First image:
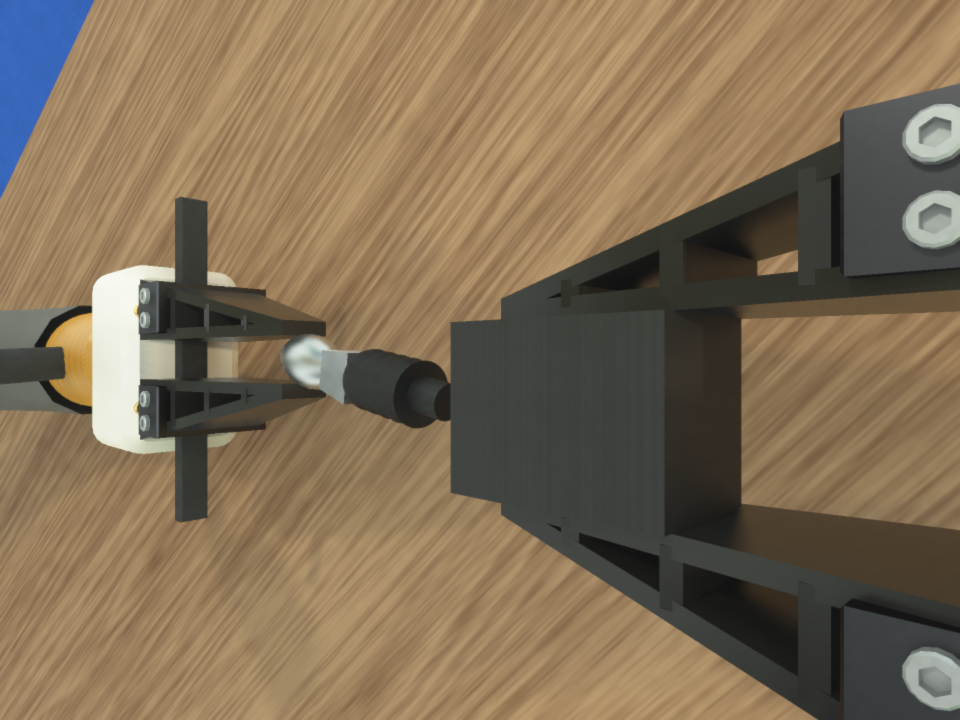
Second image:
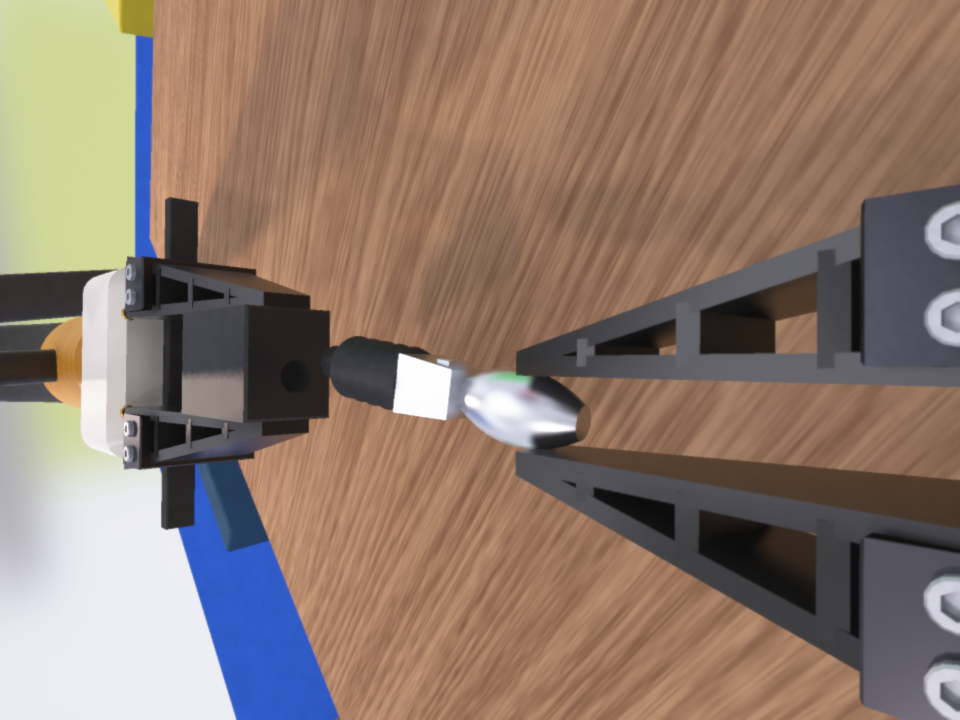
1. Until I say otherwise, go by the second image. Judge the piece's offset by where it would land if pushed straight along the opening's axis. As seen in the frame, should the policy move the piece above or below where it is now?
Below
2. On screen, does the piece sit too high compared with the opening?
Yes
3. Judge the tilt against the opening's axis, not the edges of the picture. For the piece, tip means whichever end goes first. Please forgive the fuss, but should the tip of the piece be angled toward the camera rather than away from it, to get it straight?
No
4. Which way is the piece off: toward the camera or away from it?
Away from the camera, 1.2 mm.
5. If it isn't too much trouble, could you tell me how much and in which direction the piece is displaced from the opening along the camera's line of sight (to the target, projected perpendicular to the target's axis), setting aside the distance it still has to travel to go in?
1.2 mm away from the camera
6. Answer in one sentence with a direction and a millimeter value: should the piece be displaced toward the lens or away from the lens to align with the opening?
It should be displaced 1.2 mm toward the lens.
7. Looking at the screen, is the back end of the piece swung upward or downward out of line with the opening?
downward
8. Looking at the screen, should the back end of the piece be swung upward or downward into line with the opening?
upward
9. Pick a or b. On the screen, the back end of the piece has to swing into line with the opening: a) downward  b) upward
b
